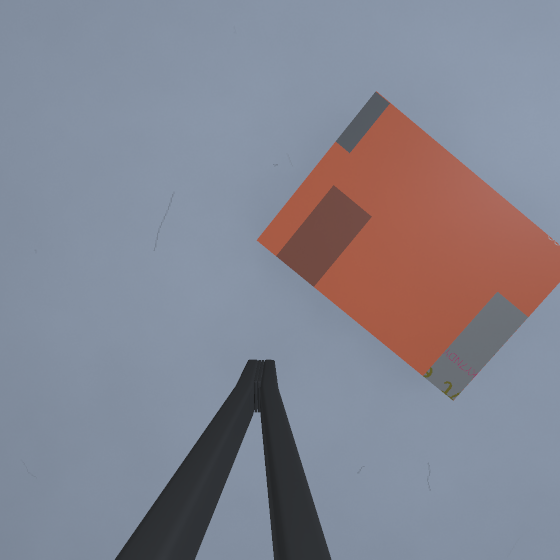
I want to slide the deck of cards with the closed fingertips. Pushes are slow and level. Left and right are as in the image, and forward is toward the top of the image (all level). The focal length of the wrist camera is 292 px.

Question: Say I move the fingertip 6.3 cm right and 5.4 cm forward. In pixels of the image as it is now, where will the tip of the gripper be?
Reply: (426, 238)

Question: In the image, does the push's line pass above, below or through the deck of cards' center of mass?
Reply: Through it

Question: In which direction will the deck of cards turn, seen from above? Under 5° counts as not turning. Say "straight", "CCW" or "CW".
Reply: straight
